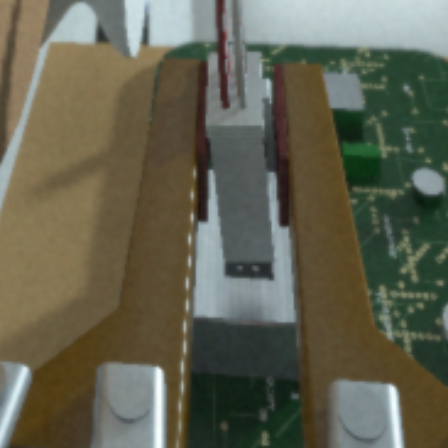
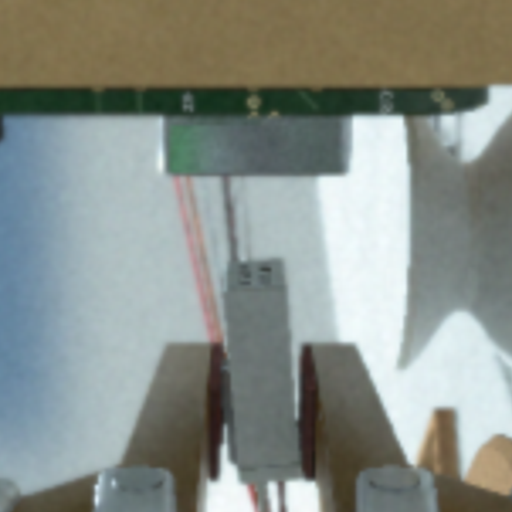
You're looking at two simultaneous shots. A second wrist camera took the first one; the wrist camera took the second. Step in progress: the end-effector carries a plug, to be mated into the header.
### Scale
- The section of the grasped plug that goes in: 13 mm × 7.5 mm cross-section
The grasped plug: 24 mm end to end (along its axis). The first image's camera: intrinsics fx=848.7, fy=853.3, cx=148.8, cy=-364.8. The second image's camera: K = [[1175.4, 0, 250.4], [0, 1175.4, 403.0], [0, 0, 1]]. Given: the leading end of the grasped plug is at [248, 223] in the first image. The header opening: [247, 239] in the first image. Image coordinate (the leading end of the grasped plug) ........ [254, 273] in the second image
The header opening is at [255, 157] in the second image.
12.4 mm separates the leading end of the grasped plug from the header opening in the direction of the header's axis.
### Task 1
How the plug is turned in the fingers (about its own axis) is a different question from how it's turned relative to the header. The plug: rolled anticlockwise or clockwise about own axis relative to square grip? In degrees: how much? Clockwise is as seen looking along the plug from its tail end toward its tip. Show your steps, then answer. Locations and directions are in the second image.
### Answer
Across its tip, its midline runs from [223, 275] to [286, 270]
Square in the fingers, that would run from [223, 275] to [286, 270]
So it's rolled about 0°
So: 0°
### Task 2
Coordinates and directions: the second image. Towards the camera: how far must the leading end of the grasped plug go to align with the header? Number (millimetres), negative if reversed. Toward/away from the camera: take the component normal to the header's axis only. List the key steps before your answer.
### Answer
The second image: tip at [254, 273], header at [255, 157]
The first image: tip at [248, 223], header at [247, 239]
Let g be the gap along the axis, d the offset away from the second image's camera, and s the offset to the right in the second image
s ≈ -0.1 mm
In the second image it looks 13.5 mm out along the axis: 0.99 g - 0.15 d = 13.5
In the first image it looks 1.9 mm out along the axis: 0.65 g + 0.76 d - 0.01 s = 1.9
Solving: g = 12.4 mm, d = -8.1 mm
So: -8.1
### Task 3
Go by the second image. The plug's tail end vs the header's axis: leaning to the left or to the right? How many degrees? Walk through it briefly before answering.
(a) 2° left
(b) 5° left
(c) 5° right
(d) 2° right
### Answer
Tip at [254, 273]
20 mm back along its center line: [267, 426]
If it were straight, that would be at [254, 428]
The difference has a component of 12.5 px to the right
At about 7.97 px/mm, that's 12.5 / 7.97 = 1.6 mm
Its tail end leans asin(1.6 / 20) = 5° that way, so its tip points to the left
So: c
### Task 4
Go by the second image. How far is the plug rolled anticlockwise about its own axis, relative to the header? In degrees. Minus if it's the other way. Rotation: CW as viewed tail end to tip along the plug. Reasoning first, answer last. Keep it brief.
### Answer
Across its tip, its midline runs from [223, 275] to [286, 270]
Matched to the header, that would run from [223, 275] to [286, 270]
So it's rolled about 0°
So: 0
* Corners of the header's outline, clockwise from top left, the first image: [224, 201], [270, 204], [273, 280], [223, 277]
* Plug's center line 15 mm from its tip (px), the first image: [240, 140]
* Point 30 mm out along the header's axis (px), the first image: [246, 86]
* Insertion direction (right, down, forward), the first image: [0.04, 0.97, 0.25]
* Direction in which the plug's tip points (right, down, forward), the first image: [0.11, 0.97, 0.21]
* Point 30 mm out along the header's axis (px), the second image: [255, 389]
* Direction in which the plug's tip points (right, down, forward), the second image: [-0.08, -0.92, -0.37]
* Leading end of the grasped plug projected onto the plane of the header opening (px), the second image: [254, 168]
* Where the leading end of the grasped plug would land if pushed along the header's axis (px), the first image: [249, 287]
